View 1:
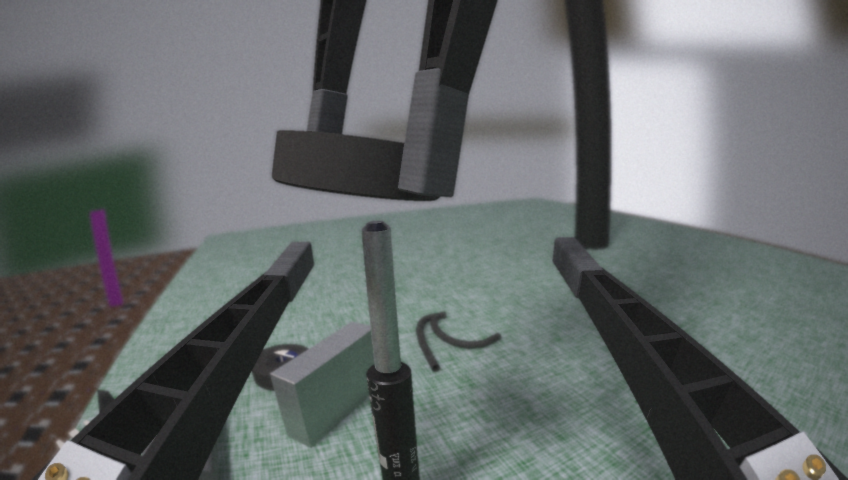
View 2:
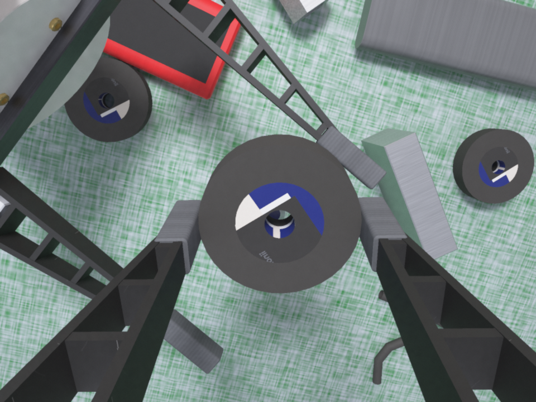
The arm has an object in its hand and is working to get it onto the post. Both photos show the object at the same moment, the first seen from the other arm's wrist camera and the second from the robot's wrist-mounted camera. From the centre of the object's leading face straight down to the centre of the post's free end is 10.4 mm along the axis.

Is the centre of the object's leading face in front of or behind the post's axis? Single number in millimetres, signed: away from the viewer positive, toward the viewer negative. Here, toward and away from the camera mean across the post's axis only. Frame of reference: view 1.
-1.6

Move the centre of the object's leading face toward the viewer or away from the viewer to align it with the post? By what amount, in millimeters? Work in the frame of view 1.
away, 1.6 mm

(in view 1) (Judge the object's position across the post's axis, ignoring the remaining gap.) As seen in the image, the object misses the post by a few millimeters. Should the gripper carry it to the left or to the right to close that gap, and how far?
To the right, 5.0 mm

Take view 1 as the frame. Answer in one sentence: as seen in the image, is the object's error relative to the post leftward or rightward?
Its error is leftward.
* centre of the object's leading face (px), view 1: (355, 187)
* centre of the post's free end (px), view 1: (375, 221)
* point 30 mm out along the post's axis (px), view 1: (369, 117)
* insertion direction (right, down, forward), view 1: [0.05, 0.97, 0.23]
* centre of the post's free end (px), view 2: (273, 214)
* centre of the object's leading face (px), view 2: (279, 206)
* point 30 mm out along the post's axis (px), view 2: (282, 240)
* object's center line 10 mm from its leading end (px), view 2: (279, 219)
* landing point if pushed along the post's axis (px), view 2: (276, 199)
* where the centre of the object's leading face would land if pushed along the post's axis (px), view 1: (358, 224)
